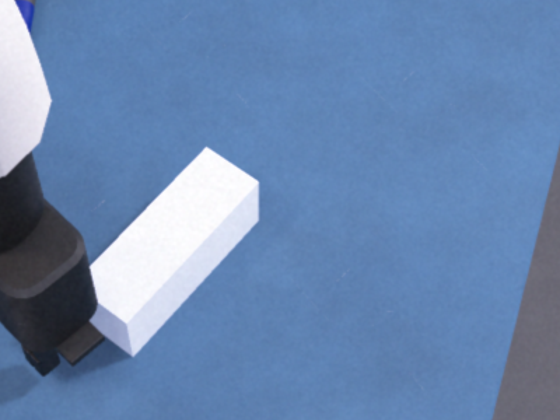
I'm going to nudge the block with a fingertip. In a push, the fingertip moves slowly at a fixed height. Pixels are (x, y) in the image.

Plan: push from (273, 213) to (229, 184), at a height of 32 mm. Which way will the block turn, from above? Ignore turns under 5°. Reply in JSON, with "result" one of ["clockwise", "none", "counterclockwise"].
{"result": "counterclockwise"}
